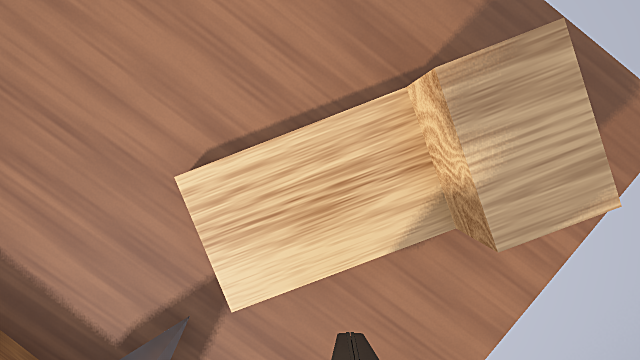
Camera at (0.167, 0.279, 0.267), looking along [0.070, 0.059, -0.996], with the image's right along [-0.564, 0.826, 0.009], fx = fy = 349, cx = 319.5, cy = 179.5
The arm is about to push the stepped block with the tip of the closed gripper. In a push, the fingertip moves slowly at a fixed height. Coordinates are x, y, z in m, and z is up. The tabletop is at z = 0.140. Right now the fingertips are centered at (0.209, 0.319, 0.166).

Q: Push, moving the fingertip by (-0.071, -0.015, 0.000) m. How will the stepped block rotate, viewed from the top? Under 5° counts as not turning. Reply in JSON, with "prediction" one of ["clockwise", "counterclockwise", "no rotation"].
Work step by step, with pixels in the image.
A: The push goes from (349, 338) to (448, 114).
In the image, it goes mostly up.
The center of mass is at (417, 166). Projected to the push's height, it's at (429, 168).
The push's line passes through the center of mass.
Pushing up, through the center of mass, slides it with almost no turn.
Answer: {"prediction": "no rotation"}
